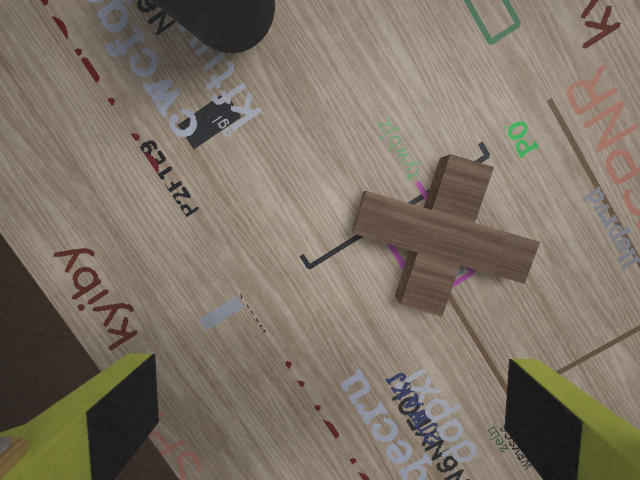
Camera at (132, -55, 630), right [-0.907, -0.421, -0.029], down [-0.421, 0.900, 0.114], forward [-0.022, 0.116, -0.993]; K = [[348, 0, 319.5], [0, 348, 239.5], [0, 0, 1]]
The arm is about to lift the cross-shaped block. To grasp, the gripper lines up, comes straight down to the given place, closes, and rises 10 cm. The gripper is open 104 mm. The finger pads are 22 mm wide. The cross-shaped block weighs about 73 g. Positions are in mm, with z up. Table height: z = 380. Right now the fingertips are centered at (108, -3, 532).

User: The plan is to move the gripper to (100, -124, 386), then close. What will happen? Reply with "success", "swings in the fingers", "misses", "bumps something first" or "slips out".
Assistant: misses

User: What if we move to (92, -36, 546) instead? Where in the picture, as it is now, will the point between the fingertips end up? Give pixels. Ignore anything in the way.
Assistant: (442, 334)

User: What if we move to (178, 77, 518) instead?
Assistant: (62, 478)

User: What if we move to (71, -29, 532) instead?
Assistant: (483, 368)

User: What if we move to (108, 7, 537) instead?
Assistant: (313, 430)
